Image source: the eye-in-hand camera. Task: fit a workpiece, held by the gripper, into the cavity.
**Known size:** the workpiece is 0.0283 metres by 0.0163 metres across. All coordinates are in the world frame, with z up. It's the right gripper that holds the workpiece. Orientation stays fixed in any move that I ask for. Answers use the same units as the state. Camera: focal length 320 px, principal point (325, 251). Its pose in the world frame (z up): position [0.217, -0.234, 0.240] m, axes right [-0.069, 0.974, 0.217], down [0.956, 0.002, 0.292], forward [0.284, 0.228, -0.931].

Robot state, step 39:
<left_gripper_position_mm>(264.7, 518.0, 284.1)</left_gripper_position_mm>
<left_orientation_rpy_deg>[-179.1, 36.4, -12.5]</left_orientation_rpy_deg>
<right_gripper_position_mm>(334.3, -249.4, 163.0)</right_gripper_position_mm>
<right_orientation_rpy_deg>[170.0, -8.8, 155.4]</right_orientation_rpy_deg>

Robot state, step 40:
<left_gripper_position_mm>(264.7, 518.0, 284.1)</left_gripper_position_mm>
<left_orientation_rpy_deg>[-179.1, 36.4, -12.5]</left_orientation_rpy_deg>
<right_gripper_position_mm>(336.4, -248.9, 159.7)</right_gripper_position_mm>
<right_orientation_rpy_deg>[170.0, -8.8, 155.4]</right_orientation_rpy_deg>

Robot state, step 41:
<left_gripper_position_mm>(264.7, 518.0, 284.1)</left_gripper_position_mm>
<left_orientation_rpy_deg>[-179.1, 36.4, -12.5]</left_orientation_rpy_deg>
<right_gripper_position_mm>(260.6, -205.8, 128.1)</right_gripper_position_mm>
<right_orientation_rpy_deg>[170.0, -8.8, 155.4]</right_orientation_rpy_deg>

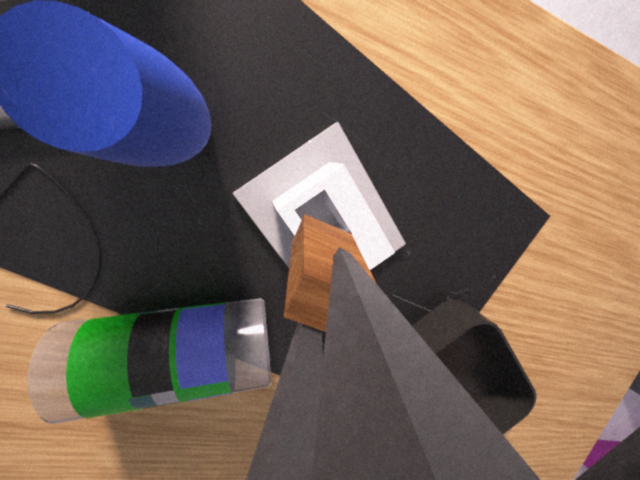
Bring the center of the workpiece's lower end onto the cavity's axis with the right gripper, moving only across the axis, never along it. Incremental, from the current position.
(-2.5, 7.4, 0.0)
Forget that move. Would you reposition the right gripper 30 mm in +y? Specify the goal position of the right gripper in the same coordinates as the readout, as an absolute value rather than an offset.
(260.6, -175.8, 128.1)
